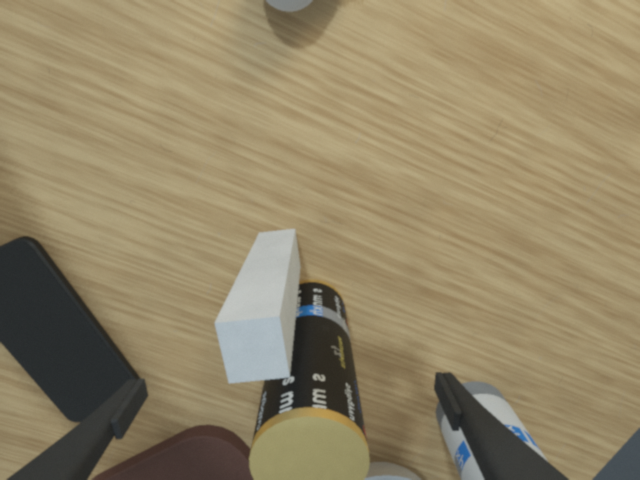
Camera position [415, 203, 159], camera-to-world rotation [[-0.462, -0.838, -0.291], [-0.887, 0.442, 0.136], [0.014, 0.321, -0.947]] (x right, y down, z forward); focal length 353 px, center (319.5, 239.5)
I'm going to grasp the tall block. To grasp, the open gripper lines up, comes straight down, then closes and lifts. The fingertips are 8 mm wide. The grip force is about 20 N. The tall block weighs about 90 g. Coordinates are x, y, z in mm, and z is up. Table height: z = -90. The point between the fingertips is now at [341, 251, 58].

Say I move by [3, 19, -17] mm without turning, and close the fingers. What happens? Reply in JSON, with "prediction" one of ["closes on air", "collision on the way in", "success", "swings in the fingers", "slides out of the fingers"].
{"prediction": "closes on air"}

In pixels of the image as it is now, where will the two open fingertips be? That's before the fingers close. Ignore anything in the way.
[122, 368] and [374, 363]

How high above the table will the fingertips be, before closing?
131 mm

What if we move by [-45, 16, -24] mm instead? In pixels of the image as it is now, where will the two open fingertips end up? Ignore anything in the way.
[202, 432] and [422, 427]

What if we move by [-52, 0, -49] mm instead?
[248, 391] and [440, 386]
